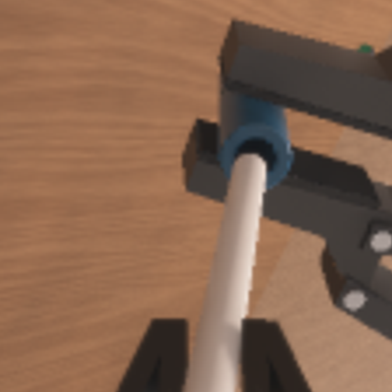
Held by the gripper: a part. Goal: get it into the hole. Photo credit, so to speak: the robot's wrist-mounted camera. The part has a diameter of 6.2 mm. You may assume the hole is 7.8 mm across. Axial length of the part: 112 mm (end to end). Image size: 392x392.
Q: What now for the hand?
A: Tilt the part's tail end 5 deg right and 3 deg away from the camera, pivoting on its leading end. Shift the part 1.2 mm right and 1.4 mm towards the camera. Then push it straight in.
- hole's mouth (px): (255, 158)
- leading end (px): (249, 169)
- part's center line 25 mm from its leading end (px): (239, 223)
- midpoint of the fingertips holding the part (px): (214, 337)
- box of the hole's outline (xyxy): [234, 139, 276, 177]
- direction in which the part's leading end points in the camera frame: [0.08, -0.34, 0.94]
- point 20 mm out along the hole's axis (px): (259, 205)
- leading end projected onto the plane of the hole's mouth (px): (249, 166)
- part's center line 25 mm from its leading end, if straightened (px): (253, 230)
